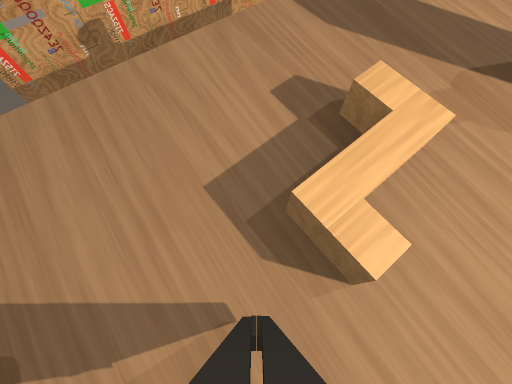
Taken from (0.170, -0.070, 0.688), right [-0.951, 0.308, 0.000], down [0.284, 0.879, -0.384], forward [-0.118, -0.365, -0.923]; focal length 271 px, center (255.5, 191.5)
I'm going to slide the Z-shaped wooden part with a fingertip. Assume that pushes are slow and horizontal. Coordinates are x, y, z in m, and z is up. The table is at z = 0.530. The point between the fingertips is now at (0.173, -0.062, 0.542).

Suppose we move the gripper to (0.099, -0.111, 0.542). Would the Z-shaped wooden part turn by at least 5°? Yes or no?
No

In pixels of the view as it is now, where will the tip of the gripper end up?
(349, 191)

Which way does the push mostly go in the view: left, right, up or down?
up

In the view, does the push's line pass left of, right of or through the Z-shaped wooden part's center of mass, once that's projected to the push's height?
Through it

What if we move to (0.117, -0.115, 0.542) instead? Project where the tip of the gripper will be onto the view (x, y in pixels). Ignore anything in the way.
(318, 194)

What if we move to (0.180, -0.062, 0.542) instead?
(242, 327)

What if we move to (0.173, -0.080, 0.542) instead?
(245, 285)
